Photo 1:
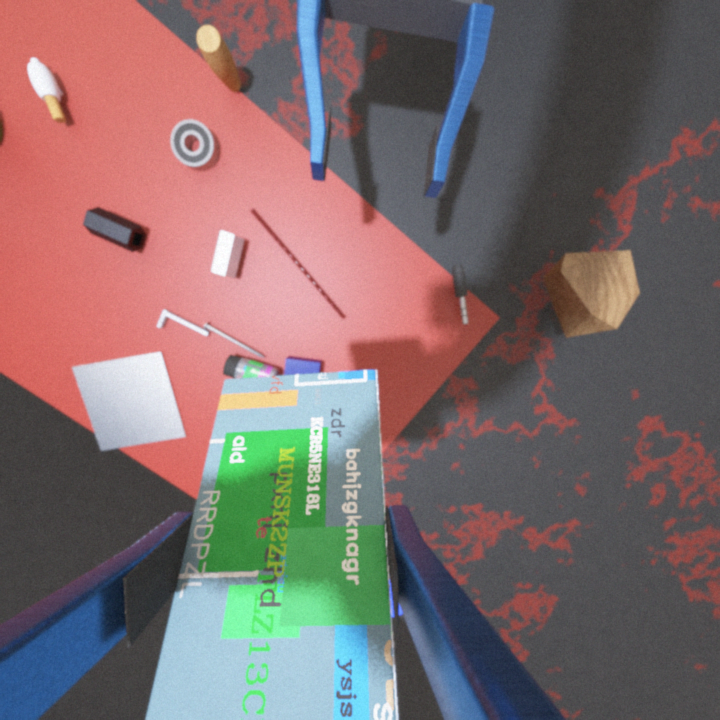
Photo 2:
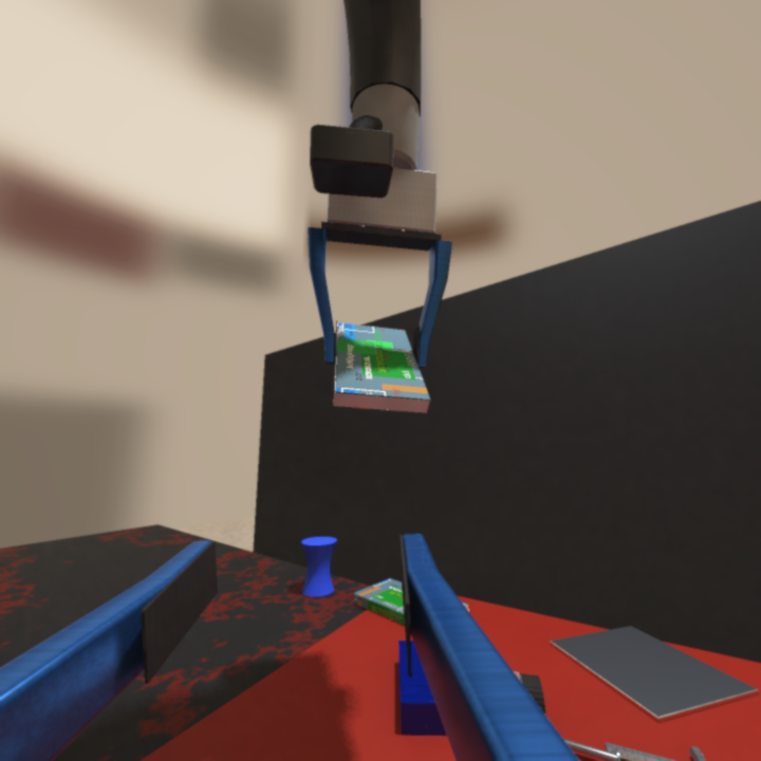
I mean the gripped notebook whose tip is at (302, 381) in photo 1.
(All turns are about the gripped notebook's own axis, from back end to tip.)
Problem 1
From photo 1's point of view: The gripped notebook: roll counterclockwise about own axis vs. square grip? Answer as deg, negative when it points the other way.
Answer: 3

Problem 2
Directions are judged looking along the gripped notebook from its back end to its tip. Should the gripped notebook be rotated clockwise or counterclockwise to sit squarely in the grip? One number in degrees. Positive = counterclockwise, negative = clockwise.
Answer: -3

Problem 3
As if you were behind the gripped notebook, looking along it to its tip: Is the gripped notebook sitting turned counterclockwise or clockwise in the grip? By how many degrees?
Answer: Counterclockwise, 3°
